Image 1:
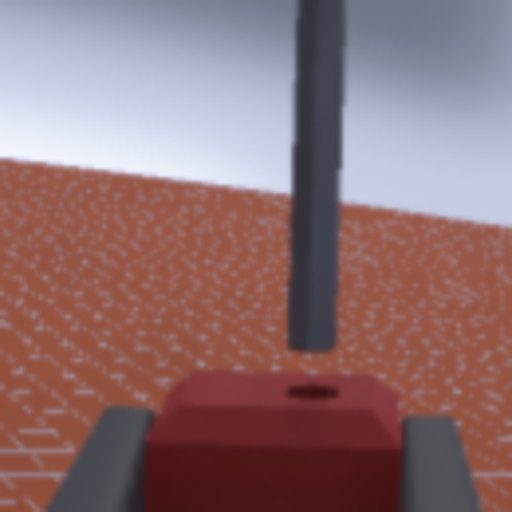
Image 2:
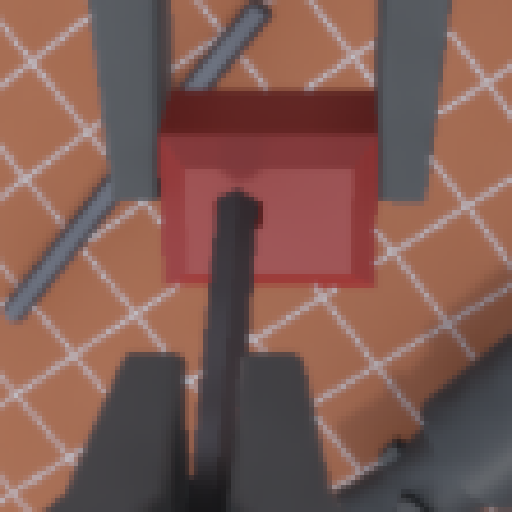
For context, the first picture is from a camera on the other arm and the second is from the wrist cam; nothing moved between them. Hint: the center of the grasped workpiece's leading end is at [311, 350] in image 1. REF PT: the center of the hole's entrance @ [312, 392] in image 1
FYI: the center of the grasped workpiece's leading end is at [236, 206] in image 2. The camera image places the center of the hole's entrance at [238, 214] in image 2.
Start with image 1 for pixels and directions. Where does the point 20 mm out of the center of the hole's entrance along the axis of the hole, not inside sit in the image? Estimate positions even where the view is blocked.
[318, 147]

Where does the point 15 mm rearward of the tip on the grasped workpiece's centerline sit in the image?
[317, 160]

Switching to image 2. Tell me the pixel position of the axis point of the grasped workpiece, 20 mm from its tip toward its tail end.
[226, 332]

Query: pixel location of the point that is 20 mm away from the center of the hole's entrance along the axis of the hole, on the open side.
[228, 305]

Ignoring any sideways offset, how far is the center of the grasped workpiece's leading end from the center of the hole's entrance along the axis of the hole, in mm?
4.1 mm

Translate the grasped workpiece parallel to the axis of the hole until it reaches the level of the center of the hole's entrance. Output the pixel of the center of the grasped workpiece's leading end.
[238, 190]

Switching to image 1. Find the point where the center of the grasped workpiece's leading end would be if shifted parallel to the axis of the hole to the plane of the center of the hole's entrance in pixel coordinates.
[310, 400]

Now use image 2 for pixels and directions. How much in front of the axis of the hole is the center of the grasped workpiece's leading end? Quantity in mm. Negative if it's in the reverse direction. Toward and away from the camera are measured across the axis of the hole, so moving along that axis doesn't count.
2.4

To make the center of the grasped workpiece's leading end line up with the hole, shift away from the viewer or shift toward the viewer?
away

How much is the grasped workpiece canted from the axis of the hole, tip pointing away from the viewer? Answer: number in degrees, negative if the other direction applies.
-8
